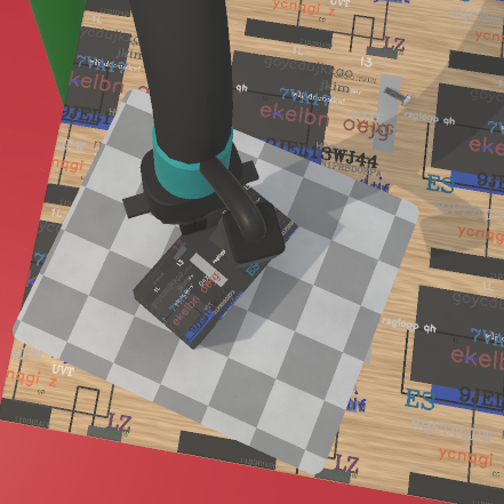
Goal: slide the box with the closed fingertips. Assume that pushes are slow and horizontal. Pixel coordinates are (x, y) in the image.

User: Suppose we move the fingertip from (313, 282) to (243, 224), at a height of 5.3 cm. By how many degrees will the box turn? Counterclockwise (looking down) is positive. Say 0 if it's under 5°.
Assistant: 35
